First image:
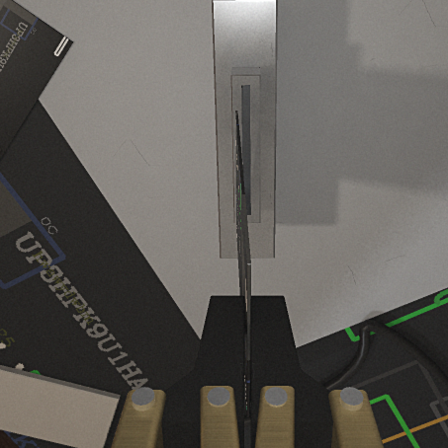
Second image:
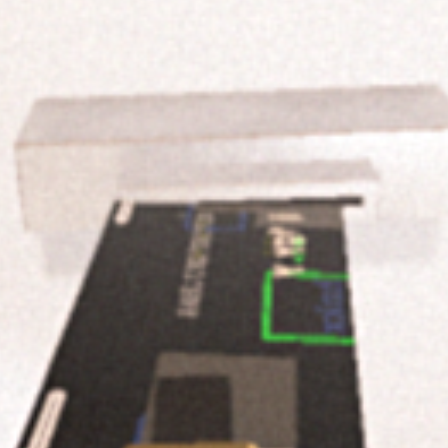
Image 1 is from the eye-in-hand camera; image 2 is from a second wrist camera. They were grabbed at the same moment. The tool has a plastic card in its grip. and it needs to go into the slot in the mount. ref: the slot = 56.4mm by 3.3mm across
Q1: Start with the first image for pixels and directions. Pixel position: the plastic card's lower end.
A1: (237,173)

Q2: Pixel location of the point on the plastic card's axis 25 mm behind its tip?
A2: (239,209)

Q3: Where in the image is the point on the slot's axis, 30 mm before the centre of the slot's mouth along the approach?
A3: (246,184)

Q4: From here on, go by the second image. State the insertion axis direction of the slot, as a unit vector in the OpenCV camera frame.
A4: [-0.02, -0.37, 0.93]

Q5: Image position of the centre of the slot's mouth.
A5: (248,205)

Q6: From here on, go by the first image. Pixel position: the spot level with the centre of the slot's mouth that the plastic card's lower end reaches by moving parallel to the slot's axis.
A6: (237,166)

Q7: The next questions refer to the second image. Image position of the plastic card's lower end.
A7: (227,204)

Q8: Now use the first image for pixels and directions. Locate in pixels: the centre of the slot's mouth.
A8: (246,153)

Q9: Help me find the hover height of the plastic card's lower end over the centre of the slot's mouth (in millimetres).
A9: 7

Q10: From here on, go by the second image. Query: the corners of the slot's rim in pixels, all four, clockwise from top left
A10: (133,203), (364,195), (363,207), (134,215)

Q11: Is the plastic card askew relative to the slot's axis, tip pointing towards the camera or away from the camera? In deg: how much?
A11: 2 degrees towards

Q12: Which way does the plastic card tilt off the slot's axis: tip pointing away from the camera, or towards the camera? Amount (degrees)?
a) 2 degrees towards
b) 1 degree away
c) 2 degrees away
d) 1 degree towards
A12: a

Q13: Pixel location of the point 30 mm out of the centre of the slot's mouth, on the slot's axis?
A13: (258,265)

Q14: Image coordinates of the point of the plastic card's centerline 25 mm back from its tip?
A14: (218,260)

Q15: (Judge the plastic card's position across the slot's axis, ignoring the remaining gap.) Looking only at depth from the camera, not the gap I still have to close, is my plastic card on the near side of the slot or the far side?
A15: It's on the near side.

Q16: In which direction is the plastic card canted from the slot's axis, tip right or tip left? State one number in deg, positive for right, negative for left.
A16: +7

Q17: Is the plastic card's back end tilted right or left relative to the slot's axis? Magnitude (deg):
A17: 7 degrees left

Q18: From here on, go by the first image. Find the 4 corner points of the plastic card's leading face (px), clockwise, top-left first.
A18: (235,113), (237,113), (238,225), (236,225)

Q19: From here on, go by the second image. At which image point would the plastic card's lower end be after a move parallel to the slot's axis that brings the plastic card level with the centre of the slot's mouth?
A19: (225,192)

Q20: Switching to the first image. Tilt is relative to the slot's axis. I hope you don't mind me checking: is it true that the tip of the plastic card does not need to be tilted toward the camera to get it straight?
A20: Yes

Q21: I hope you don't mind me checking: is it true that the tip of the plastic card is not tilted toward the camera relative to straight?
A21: No

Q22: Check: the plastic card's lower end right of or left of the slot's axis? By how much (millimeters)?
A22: 4 mm left
